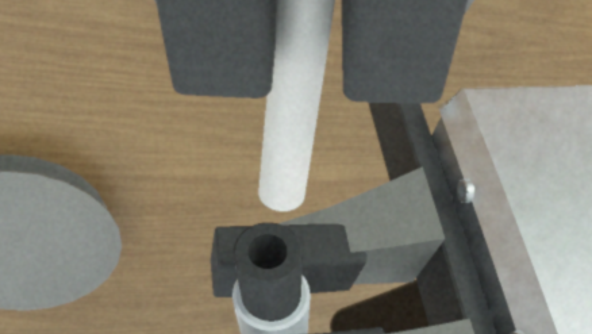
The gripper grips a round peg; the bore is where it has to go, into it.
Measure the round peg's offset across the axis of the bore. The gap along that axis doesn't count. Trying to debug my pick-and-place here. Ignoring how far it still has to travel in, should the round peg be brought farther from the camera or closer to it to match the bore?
Farther
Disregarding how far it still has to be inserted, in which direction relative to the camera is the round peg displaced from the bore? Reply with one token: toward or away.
toward
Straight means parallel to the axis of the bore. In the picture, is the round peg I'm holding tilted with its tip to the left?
Yes
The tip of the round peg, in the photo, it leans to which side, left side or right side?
left
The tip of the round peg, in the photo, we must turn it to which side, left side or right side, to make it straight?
right
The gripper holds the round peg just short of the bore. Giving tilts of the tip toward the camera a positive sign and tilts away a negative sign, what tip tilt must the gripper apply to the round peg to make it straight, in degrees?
-11°
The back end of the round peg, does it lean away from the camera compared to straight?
Yes
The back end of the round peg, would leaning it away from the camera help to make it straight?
No
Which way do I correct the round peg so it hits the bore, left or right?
left
